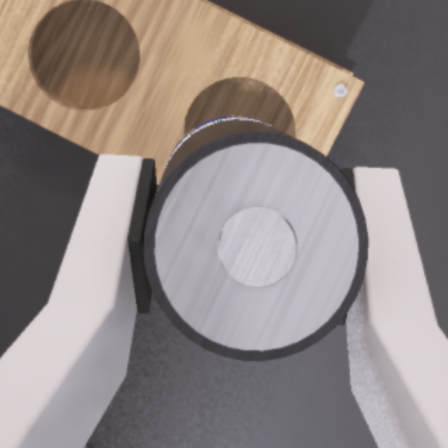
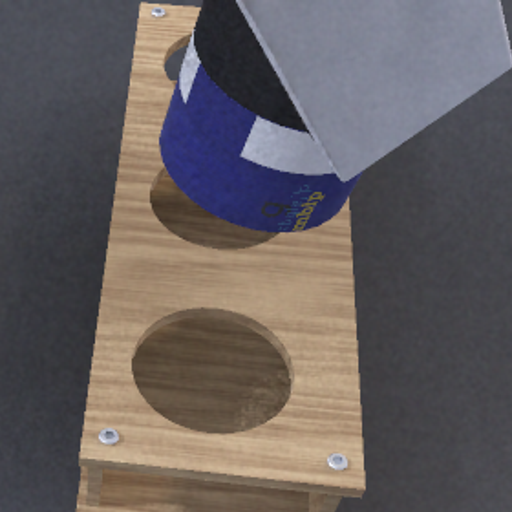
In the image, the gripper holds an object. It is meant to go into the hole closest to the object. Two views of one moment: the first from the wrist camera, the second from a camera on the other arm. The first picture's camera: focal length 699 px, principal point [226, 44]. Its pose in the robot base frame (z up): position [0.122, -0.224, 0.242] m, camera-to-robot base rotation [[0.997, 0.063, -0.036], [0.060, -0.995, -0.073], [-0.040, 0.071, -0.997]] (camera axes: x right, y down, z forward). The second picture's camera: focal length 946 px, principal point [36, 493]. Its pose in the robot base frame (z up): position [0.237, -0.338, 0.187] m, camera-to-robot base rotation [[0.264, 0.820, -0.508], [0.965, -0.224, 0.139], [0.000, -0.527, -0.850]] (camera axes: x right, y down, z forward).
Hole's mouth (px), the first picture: [239, 133]
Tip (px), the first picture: [233, 186]
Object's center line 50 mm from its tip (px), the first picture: [251, 230]
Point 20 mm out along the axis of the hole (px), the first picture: [237, 147]
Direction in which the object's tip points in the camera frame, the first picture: [-0.05, 0.06, 1.00]
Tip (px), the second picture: [254, 161]
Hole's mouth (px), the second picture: [212, 367]
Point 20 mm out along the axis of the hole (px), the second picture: [228, 303]
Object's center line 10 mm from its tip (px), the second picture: [276, 111]
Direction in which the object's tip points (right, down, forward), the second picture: [-0.15, 0.49, 0.86]
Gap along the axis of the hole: 54.6 mm
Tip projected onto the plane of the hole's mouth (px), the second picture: [204, 369]
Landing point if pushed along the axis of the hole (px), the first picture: [239, 138]
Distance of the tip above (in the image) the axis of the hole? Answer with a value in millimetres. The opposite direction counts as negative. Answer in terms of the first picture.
-1.8
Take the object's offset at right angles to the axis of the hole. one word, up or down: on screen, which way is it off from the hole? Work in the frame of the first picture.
down
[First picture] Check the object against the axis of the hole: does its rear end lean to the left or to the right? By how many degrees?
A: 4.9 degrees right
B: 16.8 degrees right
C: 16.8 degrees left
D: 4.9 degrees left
A
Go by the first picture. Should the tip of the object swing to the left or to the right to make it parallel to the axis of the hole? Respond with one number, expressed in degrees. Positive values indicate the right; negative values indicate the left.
4.9
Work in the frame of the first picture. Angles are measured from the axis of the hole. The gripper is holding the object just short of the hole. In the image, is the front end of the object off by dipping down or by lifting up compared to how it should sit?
down
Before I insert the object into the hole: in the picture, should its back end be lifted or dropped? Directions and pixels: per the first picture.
Dropped
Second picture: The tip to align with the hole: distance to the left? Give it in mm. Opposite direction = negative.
-1.5
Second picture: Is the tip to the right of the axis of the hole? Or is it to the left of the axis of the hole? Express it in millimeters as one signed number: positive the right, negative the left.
-1.5
